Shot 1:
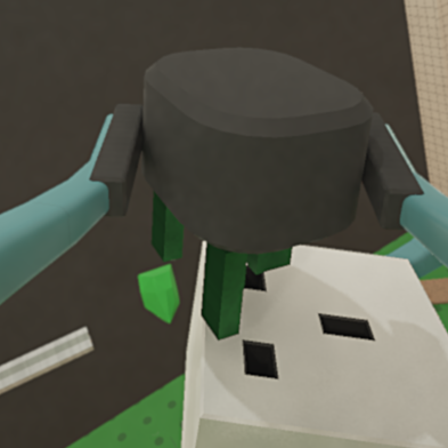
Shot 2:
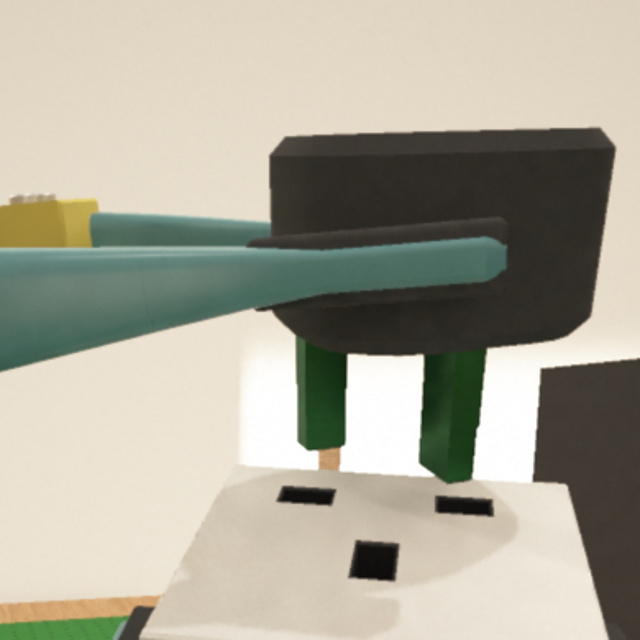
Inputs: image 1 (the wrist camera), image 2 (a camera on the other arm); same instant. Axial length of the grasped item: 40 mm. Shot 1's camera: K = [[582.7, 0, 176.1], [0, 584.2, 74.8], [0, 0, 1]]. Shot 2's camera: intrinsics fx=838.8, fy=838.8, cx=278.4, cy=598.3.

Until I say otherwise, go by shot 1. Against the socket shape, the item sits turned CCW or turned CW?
CCW
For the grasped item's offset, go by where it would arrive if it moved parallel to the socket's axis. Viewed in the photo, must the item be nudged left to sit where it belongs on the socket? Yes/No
No
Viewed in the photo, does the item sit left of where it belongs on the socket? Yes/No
Yes
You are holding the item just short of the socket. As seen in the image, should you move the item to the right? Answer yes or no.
Yes
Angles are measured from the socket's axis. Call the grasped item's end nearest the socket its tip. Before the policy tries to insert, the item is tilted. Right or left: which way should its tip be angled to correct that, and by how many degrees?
Left, 3 degrees
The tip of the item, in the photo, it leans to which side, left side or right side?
right
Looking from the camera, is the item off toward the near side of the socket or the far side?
Far side
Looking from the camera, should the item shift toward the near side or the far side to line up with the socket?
Near side
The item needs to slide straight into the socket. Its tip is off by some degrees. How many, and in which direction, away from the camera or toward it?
2 degrees, away from the camera.
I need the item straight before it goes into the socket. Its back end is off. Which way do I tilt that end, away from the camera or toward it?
Away from the camera.
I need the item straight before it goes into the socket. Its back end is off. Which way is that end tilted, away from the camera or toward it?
Toward the camera.
